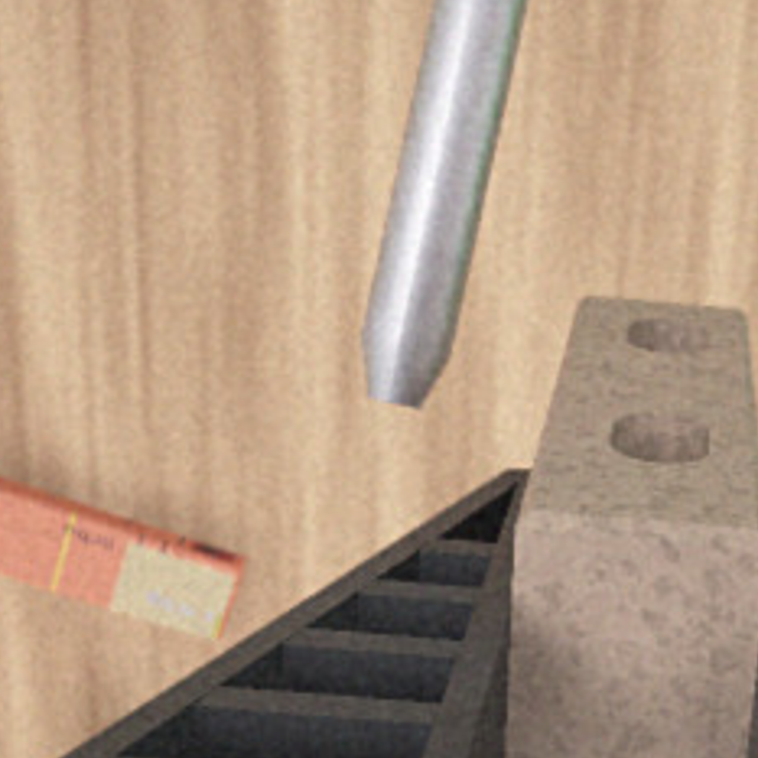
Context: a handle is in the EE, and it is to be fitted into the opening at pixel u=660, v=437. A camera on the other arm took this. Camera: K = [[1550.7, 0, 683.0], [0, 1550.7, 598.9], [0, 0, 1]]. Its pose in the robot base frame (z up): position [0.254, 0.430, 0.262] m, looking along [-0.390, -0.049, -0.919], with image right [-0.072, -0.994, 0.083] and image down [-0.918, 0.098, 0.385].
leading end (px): (393, 403)
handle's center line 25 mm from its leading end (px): (472, 45)
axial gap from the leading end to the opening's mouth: 1.2 mm
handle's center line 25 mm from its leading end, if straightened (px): (396, 21)
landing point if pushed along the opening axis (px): (393, 419)

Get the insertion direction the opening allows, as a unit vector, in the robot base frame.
[-0.99, 0.15, -0.05]

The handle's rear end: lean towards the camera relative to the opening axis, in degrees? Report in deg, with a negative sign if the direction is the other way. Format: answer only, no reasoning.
-21

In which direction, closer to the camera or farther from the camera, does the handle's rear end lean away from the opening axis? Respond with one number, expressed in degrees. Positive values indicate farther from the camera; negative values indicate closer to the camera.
21

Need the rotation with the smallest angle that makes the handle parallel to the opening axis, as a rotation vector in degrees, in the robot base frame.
[-4, -20, 10]

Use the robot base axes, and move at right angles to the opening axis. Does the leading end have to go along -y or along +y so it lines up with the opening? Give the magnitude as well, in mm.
-y, 18.4 mm

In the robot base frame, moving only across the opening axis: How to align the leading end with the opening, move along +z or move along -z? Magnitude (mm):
+z, 0.6 mm

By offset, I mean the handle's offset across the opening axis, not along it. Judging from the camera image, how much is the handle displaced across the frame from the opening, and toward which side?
18.7 mm toward the left

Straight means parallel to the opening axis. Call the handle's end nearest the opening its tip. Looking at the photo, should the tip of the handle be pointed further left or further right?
It should be pointed further right.

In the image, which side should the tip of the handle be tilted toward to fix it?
Right
